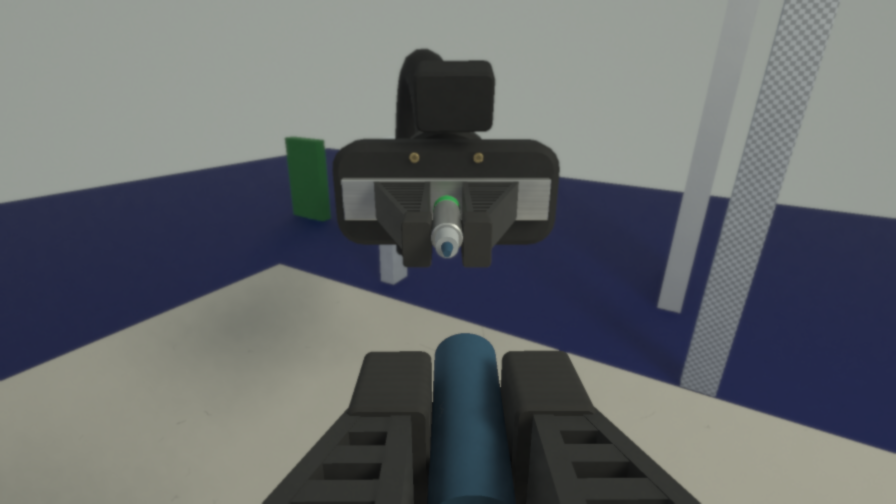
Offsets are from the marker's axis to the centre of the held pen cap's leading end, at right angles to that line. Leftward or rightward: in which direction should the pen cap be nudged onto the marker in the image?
Leftward
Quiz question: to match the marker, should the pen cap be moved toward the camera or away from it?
Away from it
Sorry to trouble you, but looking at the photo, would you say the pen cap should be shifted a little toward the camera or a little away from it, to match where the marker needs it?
away
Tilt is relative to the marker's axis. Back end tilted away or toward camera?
away
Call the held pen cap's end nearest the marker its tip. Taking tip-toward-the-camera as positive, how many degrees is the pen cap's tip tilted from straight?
7 degrees
